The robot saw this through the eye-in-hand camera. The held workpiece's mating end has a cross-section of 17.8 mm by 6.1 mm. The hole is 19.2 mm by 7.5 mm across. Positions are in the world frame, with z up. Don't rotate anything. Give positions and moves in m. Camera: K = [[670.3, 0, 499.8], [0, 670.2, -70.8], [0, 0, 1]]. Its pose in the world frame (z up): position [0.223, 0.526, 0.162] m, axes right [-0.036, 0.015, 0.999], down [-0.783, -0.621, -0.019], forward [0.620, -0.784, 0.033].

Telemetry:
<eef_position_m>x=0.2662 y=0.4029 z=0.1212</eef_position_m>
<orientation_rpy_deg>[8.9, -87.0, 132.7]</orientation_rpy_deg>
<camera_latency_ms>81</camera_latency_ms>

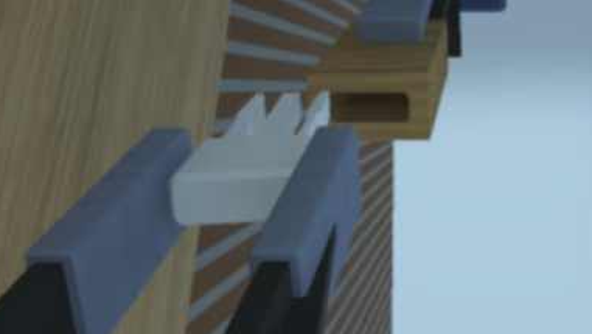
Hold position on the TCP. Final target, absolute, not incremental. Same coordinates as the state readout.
x=0.2662 y=0.4029 z=0.1212
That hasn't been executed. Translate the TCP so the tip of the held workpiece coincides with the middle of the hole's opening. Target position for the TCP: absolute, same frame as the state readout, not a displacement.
x=0.2686 y=0.3951 z=0.1368
